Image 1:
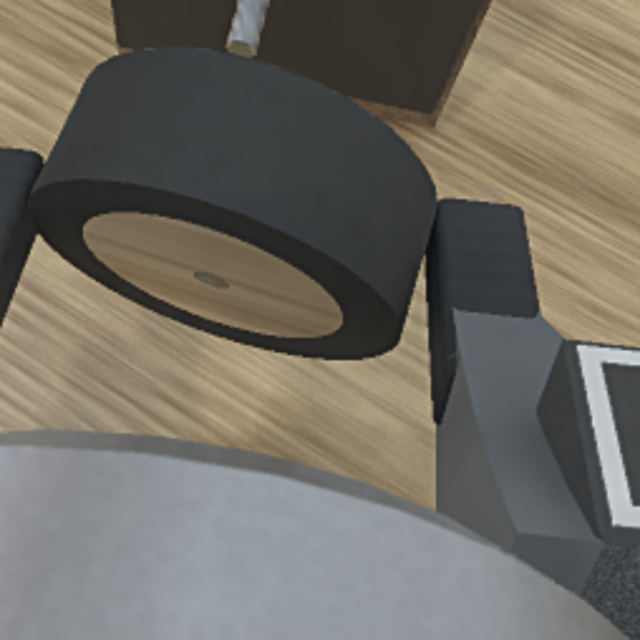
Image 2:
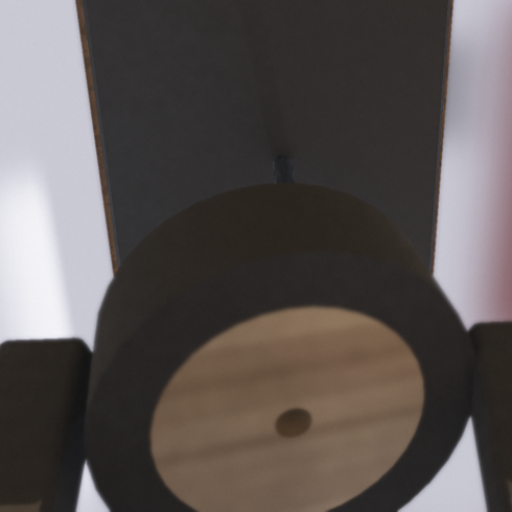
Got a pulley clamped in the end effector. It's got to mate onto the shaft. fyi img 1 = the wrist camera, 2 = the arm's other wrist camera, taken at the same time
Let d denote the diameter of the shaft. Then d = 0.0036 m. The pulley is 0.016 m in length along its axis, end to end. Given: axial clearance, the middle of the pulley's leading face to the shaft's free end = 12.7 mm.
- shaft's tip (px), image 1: (240, 51)
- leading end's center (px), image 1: (258, 153)
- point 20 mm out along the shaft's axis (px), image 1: (199, 205)
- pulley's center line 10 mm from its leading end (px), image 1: (228, 233)
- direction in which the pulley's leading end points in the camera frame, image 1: [0.31, -0.84, 0.44]
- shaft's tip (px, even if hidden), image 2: (300, 266)
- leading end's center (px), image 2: (269, 329)
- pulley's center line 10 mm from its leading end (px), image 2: (284, 385)
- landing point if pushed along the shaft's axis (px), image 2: (264, 272)
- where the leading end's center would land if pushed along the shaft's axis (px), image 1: (282, 58)

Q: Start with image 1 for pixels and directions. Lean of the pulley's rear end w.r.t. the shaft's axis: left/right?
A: left

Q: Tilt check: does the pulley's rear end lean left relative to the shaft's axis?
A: yes

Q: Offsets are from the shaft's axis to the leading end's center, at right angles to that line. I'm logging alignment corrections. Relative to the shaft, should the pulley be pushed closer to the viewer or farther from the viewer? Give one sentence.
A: It should be pushed farther from the viewer.

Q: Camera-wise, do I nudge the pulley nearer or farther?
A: farther

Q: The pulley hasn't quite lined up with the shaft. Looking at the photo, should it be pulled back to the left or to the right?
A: It should be pulled back to the left.

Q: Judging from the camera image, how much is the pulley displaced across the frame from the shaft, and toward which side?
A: 4.9 mm toward the right

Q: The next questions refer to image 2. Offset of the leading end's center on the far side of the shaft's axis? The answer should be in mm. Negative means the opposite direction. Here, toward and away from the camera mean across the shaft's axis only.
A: 0.1

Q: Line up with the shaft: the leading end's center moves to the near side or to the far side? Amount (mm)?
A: 0.1 mm to the near side
